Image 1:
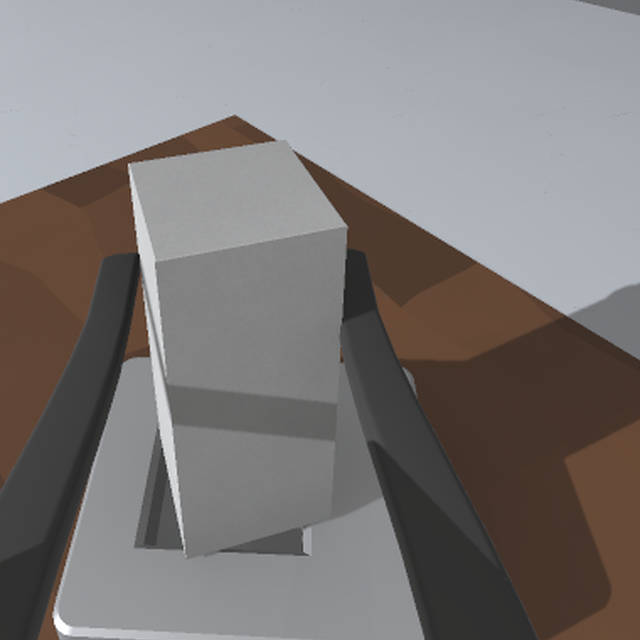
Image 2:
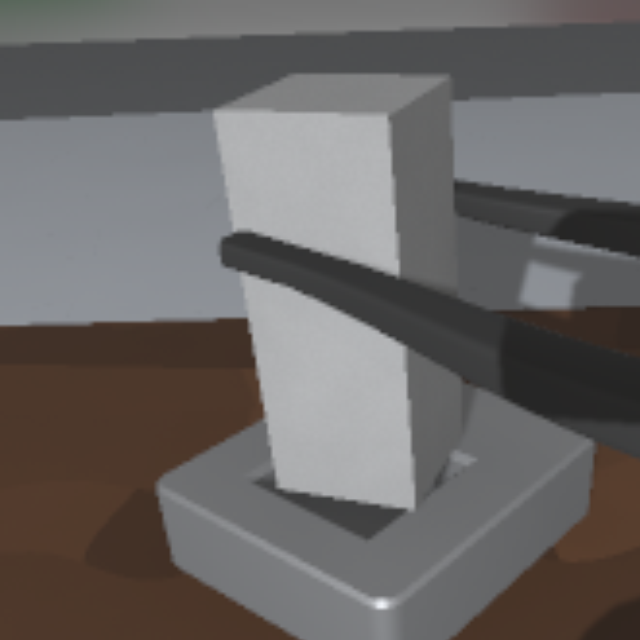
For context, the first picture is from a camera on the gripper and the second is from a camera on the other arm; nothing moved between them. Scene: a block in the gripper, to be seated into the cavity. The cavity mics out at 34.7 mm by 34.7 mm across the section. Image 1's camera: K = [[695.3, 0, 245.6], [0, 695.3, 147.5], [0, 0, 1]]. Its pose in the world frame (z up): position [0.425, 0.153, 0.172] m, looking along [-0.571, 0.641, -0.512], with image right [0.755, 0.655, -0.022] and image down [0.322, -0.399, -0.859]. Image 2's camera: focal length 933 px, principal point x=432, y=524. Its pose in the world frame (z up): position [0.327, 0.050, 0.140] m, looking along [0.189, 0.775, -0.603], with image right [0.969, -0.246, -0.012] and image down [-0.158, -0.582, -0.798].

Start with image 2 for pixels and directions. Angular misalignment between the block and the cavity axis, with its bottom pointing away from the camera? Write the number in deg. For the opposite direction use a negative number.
-1.5
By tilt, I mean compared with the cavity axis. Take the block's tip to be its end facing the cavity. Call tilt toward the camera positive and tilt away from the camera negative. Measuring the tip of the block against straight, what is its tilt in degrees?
+1.5°
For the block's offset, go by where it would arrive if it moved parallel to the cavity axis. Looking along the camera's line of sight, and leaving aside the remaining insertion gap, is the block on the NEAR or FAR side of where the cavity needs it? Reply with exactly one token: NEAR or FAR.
FAR
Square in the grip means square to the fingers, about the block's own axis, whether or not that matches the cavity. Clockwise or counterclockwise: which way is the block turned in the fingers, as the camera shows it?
counterclockwise
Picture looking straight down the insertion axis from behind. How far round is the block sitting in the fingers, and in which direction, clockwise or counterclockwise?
15.5° counterclockwise
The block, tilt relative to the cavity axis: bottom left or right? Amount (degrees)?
Right, 1.8°
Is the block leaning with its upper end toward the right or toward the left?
Its upper end is leaning toward the left.
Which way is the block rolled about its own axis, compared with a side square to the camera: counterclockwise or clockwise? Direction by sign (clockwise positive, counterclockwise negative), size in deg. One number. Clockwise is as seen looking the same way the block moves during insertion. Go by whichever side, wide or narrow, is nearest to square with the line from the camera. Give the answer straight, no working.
24.9
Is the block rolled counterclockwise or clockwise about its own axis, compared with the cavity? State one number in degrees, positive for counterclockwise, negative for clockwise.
19.1
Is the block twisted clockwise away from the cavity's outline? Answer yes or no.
No
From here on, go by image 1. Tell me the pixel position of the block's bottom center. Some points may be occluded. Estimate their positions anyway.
x=240, y=474
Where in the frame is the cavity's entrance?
x=229, y=470
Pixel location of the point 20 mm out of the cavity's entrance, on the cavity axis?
x=225, y=414
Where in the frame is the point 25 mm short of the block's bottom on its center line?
x=237, y=398
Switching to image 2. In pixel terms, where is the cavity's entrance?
x=360, y=468
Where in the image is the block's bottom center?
x=373, y=461
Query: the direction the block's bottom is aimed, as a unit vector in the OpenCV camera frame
[0.05, 0.81, 0.58]
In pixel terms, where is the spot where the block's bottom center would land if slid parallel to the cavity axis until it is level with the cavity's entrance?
x=373, y=465
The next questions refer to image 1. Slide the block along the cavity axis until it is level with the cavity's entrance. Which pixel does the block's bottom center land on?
x=240, y=477
